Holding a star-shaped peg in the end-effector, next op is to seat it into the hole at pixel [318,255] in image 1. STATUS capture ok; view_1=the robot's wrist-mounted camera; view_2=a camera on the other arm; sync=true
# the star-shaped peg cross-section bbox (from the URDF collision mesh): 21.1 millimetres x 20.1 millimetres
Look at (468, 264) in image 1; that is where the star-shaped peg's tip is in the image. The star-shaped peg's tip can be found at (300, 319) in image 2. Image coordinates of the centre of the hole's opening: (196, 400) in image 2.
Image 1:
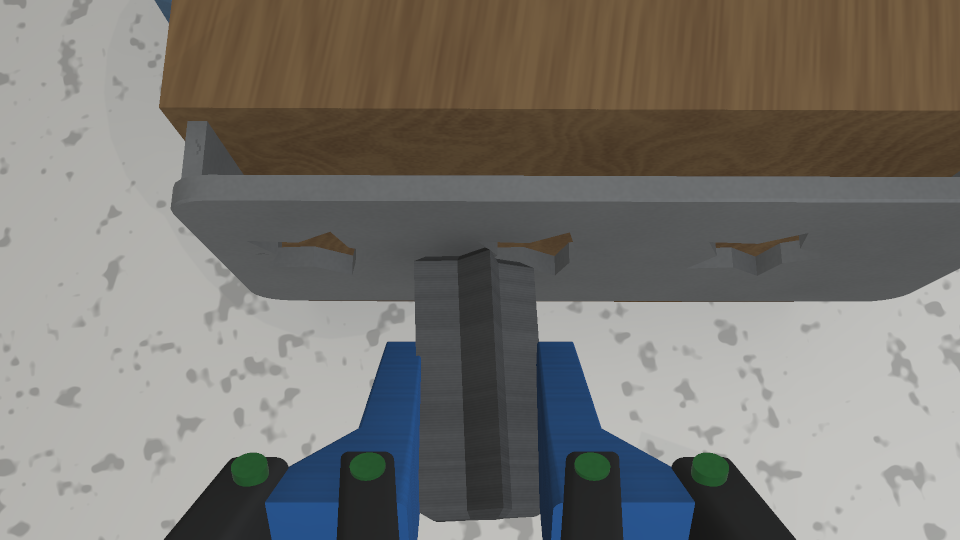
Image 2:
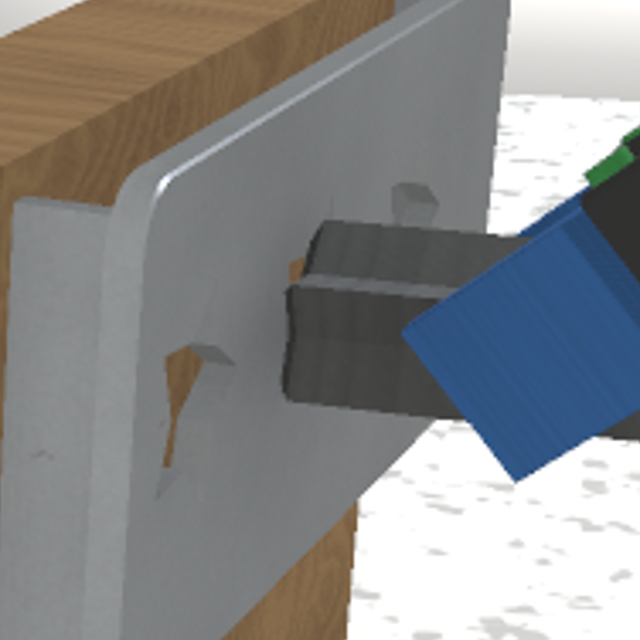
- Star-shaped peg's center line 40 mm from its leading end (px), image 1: (479, 506)
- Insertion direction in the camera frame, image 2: [-0.86, -0.18, 0.48]
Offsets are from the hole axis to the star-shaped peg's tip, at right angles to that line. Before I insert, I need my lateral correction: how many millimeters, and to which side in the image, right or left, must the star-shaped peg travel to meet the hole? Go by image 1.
26 mm, left
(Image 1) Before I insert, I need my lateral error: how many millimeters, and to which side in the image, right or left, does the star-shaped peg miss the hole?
26 mm, right
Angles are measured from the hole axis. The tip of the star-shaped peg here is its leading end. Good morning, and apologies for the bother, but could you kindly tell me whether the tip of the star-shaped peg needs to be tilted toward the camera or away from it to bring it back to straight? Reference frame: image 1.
Toward
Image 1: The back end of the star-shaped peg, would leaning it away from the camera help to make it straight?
Yes
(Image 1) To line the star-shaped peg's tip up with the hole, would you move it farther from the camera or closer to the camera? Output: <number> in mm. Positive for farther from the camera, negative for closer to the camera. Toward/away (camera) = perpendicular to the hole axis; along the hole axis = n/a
+5
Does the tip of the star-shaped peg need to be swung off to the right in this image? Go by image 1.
Yes.
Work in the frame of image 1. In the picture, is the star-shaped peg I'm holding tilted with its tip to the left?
Yes
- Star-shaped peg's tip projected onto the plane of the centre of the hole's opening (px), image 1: (468, 251)
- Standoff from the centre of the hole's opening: 2 mm
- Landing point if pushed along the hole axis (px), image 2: (280, 316)
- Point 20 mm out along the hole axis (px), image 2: (390, 432)
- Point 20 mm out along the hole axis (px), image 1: (312, 368)
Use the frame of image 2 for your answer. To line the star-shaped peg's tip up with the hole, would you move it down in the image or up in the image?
Down
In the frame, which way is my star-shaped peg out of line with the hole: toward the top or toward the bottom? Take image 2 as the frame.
top
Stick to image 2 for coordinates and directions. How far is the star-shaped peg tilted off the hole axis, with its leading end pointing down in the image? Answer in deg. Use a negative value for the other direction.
+2
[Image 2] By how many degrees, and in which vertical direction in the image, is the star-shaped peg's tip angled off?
2° down
